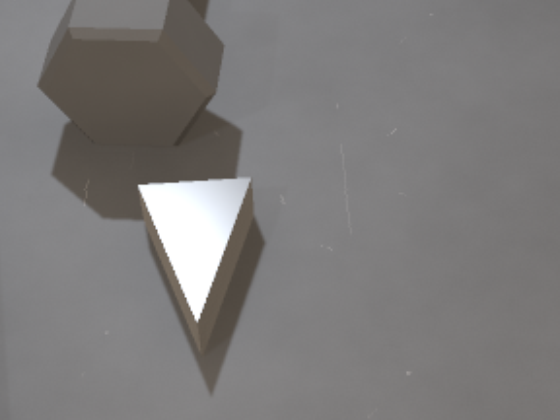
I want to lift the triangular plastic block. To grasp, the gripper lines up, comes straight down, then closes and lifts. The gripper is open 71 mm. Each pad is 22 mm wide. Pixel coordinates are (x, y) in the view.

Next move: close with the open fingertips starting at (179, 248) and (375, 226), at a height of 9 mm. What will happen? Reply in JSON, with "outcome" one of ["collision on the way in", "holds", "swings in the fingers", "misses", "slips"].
{"outcome": "collision on the way in"}
